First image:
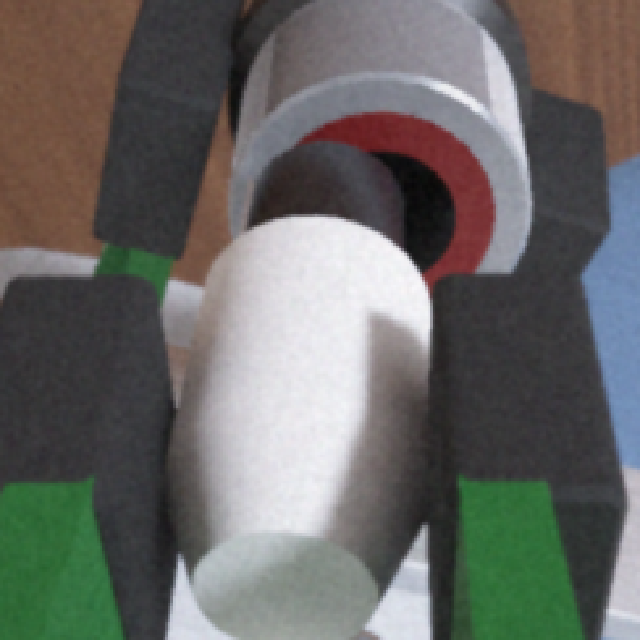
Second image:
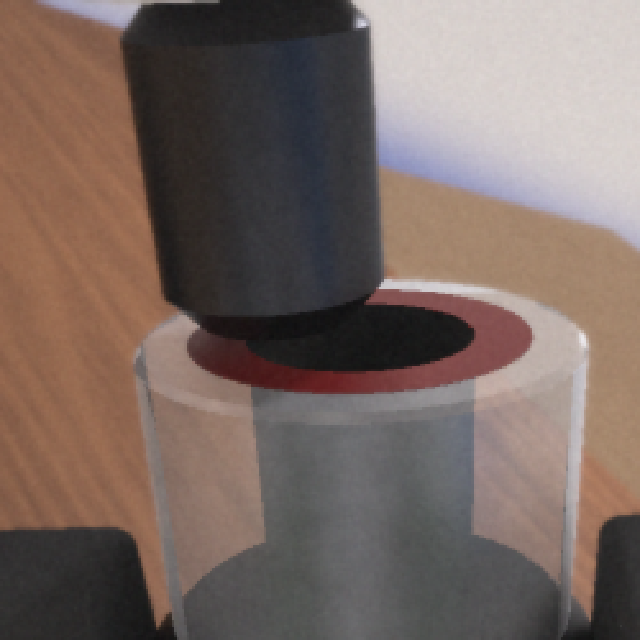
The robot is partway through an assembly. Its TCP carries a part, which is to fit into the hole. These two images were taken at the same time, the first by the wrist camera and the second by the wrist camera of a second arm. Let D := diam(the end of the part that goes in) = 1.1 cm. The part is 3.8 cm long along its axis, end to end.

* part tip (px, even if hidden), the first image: (329, 199)
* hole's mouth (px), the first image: (379, 220)
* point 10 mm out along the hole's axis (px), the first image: (379, 299)
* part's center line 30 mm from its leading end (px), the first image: (296, 488)
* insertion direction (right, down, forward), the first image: [0.01, -0.73, 0.69]
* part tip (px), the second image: (277, 316)
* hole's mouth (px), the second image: (360, 336)
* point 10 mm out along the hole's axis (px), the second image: (350, 109)
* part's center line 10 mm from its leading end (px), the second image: (252, 89)
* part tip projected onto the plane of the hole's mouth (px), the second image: (279, 331)
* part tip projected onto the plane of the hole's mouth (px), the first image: (329, 194)
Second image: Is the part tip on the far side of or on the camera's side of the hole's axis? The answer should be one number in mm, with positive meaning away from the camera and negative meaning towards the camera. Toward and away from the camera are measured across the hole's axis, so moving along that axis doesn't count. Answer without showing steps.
+1.3
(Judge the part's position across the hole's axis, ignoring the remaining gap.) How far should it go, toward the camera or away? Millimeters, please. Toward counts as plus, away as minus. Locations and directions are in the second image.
+1.3 mm
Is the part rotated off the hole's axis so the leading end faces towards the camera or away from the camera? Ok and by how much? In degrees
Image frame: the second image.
away, 1°
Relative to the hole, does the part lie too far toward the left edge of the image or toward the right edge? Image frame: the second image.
It lies too far toward the left edge.
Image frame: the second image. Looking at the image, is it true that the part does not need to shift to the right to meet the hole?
No
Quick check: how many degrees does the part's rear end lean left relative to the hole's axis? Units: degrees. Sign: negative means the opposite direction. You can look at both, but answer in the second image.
+2
